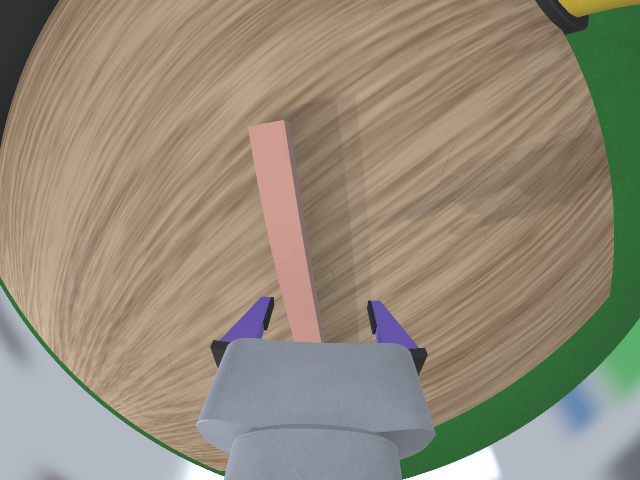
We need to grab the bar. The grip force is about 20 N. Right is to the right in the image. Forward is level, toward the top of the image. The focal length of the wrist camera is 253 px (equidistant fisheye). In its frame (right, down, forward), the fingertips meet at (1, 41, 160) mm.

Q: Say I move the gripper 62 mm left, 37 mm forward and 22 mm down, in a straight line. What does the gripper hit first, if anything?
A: Nothing

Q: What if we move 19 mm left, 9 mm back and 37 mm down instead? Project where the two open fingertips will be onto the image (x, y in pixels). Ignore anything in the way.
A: (260, 280) and (336, 284)

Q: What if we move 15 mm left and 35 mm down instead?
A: (263, 273) and (341, 276)
